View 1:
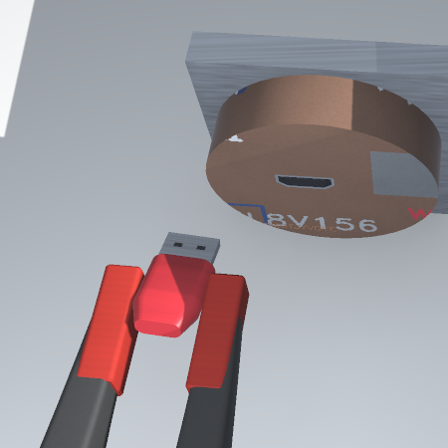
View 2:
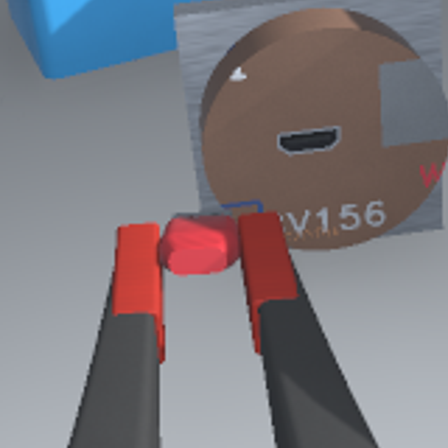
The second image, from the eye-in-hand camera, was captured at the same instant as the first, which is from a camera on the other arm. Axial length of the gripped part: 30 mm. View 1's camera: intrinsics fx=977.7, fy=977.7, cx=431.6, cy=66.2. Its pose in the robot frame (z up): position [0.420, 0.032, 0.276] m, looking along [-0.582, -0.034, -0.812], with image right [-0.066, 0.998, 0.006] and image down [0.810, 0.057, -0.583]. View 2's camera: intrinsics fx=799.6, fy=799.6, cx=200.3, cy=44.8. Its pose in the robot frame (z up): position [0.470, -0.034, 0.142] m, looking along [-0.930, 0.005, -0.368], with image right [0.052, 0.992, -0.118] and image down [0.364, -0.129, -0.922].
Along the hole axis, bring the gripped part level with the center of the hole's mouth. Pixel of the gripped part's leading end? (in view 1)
(206, 191)
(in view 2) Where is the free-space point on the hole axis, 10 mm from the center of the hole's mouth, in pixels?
(316, 161)
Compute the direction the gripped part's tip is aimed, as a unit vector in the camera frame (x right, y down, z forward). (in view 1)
[0.11, -0.57, 0.81]
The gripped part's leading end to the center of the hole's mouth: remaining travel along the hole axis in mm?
14.9 mm
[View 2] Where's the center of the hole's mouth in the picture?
(308, 141)
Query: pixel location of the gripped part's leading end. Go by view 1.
(195, 240)
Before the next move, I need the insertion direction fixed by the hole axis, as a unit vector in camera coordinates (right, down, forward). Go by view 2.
[-0.05, -0.36, 0.93]
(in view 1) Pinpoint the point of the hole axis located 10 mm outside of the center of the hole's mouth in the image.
(299, 215)
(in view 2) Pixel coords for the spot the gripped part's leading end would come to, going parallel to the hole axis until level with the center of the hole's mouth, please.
(199, 187)
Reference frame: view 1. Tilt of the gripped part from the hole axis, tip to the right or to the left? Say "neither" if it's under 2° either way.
Right
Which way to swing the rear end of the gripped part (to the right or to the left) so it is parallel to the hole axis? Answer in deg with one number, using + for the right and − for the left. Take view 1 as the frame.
6.9
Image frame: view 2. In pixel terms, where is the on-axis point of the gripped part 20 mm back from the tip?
(199, 246)
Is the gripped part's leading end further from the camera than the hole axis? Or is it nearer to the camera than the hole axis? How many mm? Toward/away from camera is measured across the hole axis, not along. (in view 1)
15.6 mm further
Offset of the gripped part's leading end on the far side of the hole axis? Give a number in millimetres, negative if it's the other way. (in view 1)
15.6
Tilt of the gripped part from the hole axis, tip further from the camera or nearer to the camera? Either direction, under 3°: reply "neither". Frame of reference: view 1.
Further
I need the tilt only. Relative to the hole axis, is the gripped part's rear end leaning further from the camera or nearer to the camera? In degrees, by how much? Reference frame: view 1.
17.8° nearer
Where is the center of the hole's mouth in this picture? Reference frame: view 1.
(305, 182)
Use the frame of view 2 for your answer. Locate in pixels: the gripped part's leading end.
(202, 220)
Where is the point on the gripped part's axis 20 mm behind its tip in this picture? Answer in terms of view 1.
(171, 297)
